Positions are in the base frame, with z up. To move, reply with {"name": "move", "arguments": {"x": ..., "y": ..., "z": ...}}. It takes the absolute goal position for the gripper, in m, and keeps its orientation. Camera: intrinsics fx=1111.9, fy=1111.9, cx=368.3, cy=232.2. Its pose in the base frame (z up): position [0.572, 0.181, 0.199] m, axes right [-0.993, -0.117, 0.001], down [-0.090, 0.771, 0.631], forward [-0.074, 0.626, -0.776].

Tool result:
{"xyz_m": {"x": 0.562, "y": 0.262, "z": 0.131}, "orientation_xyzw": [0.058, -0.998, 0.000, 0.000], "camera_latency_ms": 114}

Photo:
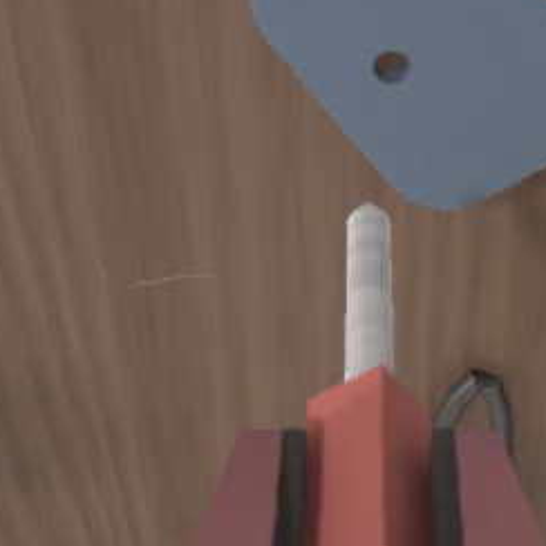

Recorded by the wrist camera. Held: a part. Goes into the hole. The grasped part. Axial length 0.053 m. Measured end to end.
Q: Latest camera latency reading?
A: 114 ms

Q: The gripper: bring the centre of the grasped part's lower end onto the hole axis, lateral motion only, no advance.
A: {"name": "move", "arguments": {"x": 0.559, "y": 0.262, "z": 0.131}}
